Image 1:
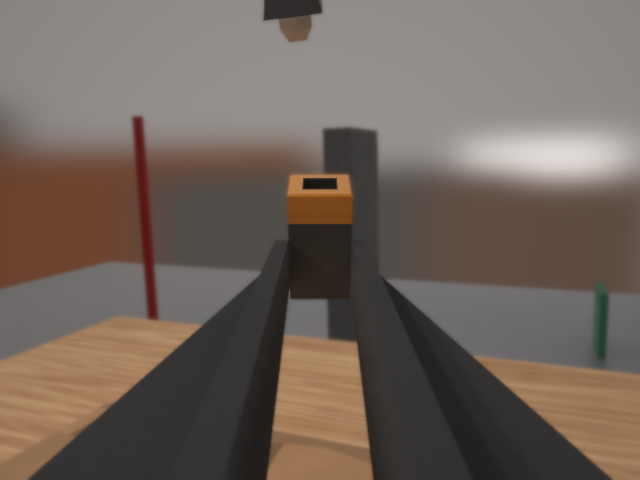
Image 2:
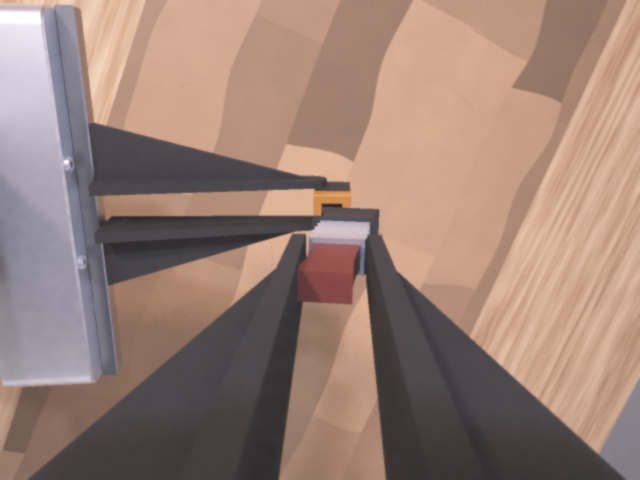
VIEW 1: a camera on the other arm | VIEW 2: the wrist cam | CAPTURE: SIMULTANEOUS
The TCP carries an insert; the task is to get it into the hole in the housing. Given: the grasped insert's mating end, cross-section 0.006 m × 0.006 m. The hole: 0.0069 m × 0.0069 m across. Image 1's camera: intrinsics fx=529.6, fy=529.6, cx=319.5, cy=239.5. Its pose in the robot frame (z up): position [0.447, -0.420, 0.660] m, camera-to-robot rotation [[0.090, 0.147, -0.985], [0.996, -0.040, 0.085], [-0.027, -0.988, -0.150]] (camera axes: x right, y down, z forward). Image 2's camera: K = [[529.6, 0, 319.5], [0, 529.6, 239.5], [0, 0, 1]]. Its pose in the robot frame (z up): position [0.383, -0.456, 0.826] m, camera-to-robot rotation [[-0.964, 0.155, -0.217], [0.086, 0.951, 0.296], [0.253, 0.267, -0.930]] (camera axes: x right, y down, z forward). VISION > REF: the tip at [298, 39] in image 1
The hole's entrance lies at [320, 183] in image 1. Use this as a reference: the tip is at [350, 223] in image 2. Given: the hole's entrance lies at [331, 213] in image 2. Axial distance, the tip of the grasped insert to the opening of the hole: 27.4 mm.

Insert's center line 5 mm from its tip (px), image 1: [294, 12]
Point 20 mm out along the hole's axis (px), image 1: [320, 83]
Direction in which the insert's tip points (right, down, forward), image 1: [0.12, 0.86, 0.50]
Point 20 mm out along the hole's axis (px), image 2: [331, 229]
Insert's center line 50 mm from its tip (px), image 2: [334, 261]
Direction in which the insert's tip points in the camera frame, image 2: [0.12, -0.18, 0.98]
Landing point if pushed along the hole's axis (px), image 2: [349, 201]
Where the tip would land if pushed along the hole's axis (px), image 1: [300, 174]
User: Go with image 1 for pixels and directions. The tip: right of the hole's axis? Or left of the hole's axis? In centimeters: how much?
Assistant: Left, 0.4 cm
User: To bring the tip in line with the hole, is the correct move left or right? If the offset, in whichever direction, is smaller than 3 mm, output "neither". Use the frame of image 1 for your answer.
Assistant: Right
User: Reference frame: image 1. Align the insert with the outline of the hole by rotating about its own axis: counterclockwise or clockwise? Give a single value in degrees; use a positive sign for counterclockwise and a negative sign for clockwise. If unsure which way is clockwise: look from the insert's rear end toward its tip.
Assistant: 0.3
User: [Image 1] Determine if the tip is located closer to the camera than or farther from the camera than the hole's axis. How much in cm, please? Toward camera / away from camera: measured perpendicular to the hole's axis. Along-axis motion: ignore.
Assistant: Farther, 0.6 cm
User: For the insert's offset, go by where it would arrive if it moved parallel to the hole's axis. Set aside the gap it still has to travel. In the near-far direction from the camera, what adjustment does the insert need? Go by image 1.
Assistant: Move it nearer the camera.
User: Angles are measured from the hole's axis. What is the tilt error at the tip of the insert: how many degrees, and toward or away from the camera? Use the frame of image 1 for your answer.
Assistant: 5.1° away from the camera
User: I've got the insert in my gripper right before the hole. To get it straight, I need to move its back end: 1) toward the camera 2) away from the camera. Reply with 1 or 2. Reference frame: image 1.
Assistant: 2
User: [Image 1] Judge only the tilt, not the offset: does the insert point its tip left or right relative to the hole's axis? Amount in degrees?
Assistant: Right, 6.8°
